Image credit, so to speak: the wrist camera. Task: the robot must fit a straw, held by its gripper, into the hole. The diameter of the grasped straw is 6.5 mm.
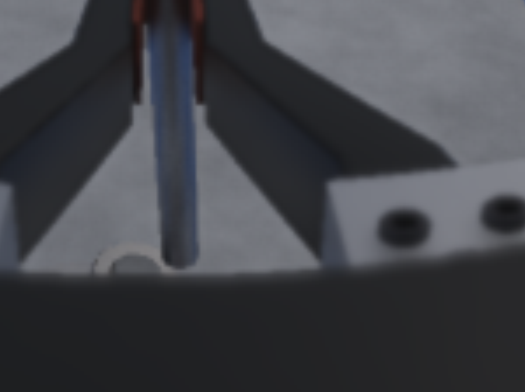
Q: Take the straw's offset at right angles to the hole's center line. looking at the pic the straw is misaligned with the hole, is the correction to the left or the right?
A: to the left
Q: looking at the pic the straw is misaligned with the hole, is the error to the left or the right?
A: to the right
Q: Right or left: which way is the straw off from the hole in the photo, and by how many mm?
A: Right, 6.1 mm
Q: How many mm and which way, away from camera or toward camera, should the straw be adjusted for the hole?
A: 3.5 mm toward the camera.
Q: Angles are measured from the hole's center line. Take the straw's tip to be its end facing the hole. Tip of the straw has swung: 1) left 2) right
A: 2
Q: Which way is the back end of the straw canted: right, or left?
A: It's canted left.
